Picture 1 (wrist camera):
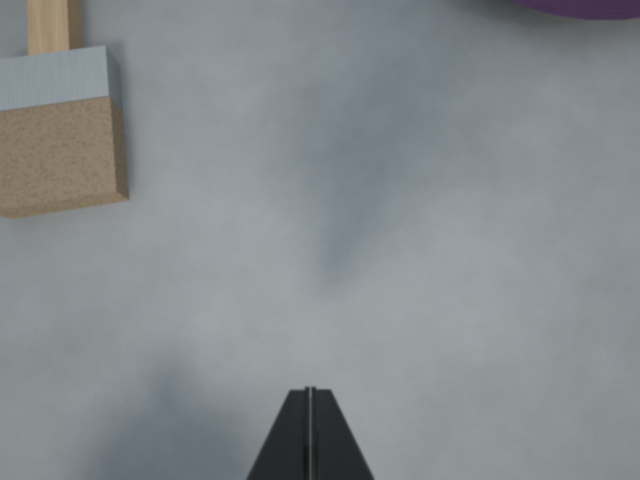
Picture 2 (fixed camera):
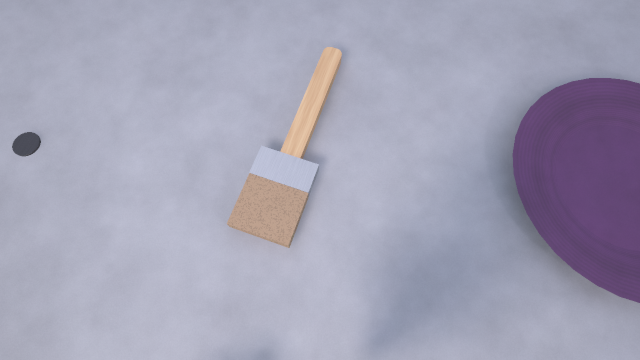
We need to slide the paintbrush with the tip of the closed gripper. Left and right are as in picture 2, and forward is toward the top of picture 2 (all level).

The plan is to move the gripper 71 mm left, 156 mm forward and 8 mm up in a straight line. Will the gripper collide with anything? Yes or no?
No
